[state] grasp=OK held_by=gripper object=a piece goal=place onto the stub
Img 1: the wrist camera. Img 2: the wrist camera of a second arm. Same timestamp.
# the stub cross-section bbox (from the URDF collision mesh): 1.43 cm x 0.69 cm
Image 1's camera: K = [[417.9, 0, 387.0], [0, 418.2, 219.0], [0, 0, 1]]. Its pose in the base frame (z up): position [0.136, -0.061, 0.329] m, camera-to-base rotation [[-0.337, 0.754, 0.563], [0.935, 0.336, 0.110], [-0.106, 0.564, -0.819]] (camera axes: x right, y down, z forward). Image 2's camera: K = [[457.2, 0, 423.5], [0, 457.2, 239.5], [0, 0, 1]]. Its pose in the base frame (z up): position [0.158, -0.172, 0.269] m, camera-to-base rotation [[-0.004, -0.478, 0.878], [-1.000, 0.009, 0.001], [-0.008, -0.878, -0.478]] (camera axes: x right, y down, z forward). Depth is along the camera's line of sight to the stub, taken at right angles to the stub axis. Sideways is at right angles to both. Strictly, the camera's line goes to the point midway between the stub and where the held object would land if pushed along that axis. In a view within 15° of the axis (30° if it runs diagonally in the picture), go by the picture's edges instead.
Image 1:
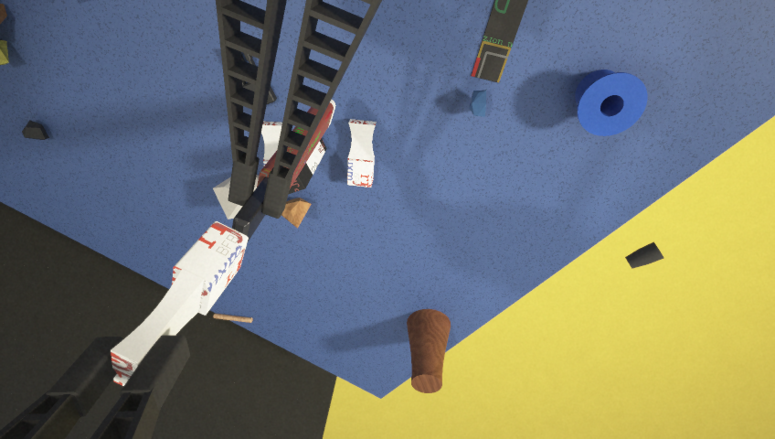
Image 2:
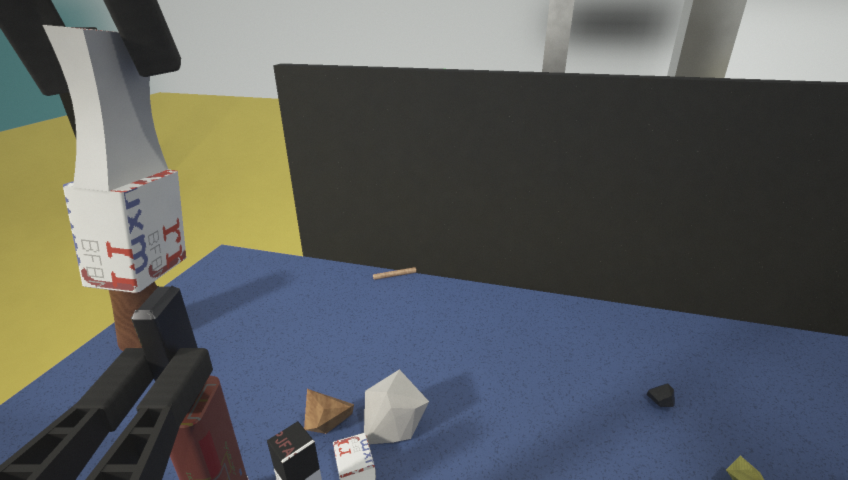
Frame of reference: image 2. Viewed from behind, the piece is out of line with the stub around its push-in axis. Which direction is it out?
Clockwise
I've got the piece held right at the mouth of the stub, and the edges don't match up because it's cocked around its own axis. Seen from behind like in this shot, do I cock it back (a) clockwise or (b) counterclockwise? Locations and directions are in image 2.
b
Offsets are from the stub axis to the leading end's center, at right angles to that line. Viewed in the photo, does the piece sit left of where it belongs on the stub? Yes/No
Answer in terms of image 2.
Yes
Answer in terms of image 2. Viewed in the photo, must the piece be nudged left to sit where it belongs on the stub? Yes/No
No
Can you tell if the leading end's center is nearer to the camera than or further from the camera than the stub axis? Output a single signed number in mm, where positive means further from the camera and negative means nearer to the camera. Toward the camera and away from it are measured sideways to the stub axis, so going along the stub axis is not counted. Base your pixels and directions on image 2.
-2.0
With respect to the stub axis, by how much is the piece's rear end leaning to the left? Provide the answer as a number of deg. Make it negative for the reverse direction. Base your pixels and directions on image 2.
-9
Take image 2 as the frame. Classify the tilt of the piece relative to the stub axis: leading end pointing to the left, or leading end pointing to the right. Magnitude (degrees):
9° left
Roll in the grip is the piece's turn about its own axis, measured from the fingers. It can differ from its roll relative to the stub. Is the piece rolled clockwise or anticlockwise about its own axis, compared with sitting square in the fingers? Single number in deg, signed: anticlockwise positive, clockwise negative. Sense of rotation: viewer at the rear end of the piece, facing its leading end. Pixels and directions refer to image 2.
-23
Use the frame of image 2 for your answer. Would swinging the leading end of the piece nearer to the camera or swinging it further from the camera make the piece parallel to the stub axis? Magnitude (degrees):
2° further
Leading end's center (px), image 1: (228, 245)
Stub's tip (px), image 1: (237, 234)
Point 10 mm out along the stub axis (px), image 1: (227, 249)
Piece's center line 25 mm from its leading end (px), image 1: (190, 292)
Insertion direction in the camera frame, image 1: [0.12, -0.56, 0.82]
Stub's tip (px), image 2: (154, 297)
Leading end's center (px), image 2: (138, 271)
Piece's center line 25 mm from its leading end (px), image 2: (125, 176)
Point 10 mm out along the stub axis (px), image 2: (144, 266)
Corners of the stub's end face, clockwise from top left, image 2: (157, 285), (173, 285), (151, 311), (133, 311)
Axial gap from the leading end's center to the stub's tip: 10.1 mm
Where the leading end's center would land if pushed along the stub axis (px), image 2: (149, 303)
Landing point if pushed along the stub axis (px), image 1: (238, 230)
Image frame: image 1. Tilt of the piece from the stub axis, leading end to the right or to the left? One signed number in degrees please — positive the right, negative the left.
3
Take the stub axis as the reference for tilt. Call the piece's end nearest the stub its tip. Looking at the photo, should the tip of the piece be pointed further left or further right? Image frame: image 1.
It should be pointed further left.
